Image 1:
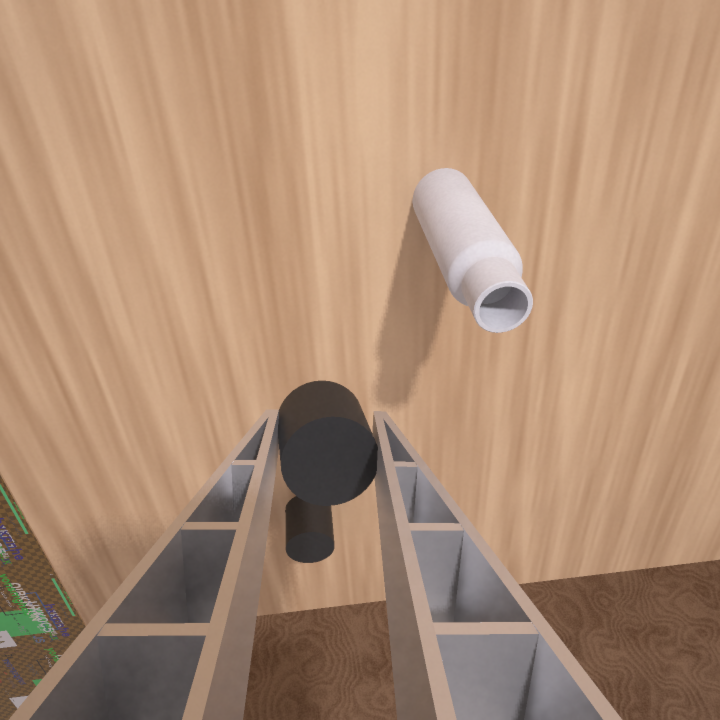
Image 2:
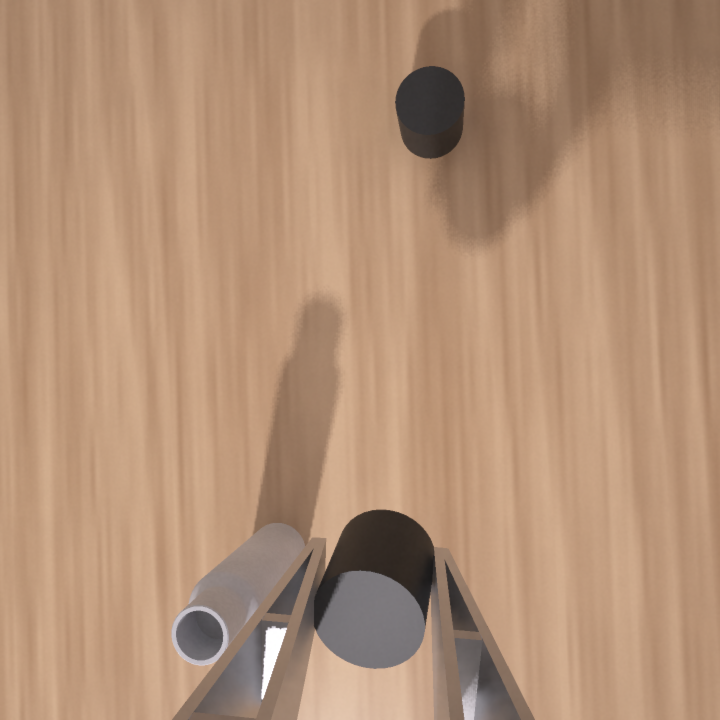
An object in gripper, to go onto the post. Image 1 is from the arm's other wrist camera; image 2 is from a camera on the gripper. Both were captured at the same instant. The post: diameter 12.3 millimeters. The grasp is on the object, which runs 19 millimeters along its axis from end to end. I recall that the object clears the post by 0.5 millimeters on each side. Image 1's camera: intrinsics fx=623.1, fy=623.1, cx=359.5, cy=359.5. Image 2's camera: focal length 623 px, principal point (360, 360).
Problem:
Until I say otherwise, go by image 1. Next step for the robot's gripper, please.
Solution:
Swing the object's back end 8 degrees left and 16 degrees away from the camera, pivoting on its leading end. Move the object 42.6 mm right and 10.0 mm towards the camera. Then guide it straight on.
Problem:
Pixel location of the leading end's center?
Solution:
(320, 420)
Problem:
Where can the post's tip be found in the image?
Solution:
(503, 308)
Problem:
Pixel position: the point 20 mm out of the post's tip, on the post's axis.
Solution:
(536, 366)
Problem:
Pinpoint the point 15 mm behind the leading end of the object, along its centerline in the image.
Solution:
(328, 452)
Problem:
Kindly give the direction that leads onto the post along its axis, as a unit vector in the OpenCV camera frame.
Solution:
[-0.10, -0.59, 0.80]
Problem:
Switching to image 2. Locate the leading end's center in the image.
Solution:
(386, 552)
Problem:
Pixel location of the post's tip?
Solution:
(199, 635)
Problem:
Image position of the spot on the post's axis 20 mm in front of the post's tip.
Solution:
(153, 684)
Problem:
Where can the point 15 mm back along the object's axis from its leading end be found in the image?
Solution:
(371, 605)
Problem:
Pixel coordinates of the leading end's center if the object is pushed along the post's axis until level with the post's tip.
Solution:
(389, 542)
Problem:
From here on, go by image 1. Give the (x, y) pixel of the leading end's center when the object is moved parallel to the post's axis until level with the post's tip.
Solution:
(318, 400)
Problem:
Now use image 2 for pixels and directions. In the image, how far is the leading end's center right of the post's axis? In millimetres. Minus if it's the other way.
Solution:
38.8
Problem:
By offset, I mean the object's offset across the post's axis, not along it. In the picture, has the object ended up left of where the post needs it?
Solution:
No
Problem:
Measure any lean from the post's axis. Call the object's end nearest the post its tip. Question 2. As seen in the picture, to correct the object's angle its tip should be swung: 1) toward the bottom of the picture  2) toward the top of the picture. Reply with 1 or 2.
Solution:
1
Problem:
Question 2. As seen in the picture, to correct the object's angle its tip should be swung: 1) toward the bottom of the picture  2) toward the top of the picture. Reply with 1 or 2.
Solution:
1
